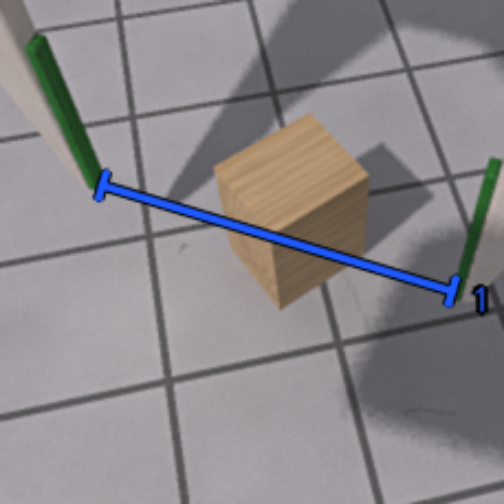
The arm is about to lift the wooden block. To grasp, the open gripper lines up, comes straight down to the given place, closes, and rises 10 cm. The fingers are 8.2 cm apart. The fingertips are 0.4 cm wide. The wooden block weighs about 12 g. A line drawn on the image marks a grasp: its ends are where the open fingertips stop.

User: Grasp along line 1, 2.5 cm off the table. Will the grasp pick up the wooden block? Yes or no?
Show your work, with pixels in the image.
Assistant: Open fingertips: (102, 185) and (452, 291)
Way in: clear.
The fingers overlap it by 0.9 cm from their tips.
They meet a corner or a slope.
That's too steep for friction to hold.
Answer: No
